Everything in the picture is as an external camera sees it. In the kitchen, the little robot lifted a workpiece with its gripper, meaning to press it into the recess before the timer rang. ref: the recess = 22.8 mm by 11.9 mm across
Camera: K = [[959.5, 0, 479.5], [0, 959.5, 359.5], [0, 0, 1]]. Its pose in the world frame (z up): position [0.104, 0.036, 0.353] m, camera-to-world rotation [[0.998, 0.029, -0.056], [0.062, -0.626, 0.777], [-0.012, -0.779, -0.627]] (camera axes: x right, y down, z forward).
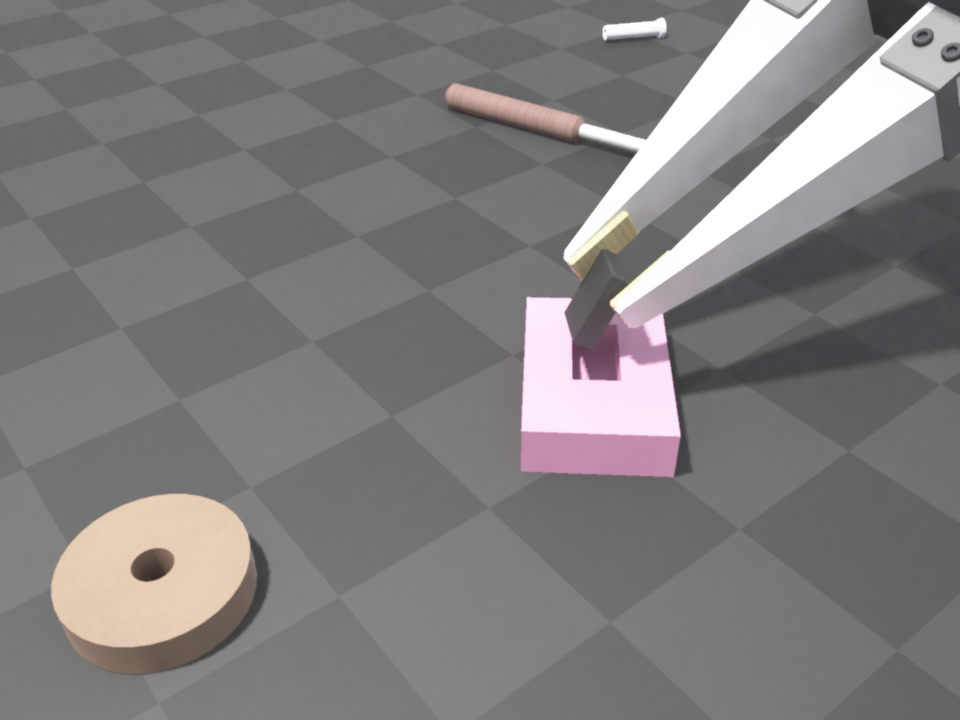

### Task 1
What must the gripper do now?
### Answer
Swing the workpiece's tail end 25.4° left and 14.8° towards the camera, pivoting on its leading end. Roll it 4.3° clockwise, as seen from its tail end. Move the workpiece 5.0 mm right. Then guide it straight in.
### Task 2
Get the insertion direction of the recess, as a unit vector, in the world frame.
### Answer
[0.00, 0.00, -1.00]
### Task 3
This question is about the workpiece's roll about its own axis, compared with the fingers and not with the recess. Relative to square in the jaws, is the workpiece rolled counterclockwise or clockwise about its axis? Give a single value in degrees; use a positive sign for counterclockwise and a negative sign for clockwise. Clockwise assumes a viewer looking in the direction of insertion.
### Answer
-29.3
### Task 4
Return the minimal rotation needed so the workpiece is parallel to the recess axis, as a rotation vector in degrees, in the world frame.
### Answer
[12, -27, 0]
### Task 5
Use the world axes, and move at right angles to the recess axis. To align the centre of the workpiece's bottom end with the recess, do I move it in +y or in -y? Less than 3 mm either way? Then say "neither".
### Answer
neither
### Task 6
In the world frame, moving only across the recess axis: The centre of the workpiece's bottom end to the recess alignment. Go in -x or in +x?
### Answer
+x
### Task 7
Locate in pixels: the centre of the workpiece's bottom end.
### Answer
(576, 333)
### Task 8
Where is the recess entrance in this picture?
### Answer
(595, 351)
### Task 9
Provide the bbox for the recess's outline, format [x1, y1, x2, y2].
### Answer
[571, 323, 621, 381]
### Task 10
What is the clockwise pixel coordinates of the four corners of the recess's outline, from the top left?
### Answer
(571, 323), (617, 324), (621, 381), (572, 379)
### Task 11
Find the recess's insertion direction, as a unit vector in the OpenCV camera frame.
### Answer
[0.01, 0.78, 0.63]
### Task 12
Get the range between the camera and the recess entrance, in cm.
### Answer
24.2 cm
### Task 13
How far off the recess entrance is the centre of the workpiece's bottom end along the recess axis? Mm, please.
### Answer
4.1 mm
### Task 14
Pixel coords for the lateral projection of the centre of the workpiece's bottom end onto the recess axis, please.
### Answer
(596, 338)
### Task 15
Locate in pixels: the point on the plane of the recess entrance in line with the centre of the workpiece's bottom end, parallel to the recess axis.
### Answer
(575, 346)
